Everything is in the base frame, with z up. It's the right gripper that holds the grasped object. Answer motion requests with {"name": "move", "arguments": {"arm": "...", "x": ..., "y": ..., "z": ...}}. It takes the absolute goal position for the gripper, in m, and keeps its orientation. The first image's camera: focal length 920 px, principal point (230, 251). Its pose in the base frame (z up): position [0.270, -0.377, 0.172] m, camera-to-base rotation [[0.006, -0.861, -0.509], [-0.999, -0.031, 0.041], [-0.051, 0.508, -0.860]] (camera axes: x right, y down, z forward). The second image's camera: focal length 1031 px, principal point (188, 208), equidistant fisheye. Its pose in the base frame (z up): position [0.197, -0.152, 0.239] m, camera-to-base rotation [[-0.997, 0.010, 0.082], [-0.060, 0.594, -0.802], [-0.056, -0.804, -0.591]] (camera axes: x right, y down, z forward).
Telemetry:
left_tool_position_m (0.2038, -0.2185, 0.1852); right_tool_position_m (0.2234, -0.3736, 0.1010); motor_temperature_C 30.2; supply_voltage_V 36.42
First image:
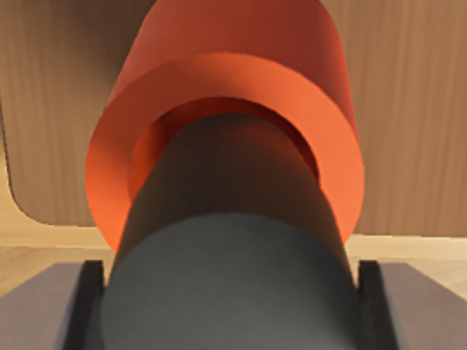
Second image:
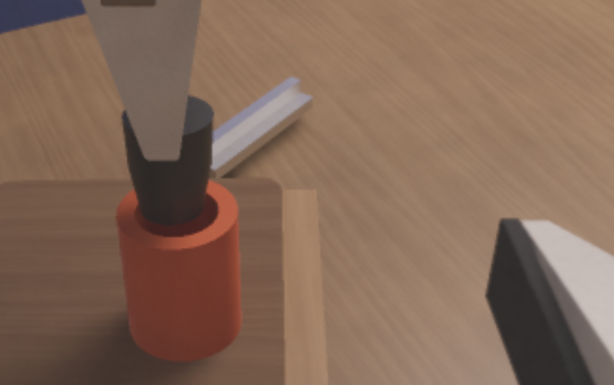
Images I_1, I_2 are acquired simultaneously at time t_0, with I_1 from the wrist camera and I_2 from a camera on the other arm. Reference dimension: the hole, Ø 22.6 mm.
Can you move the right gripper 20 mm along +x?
{"name": "move", "arguments": {"arm": "right", "x": 0.2434, "y": -0.3736, "z": 0.1010}}

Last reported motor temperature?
30.2 C

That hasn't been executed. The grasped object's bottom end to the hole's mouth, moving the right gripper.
{"name": "move", "arguments": {"arm": "right", "x": 0.2221, "y": -0.3727, "z": 0.1004}}
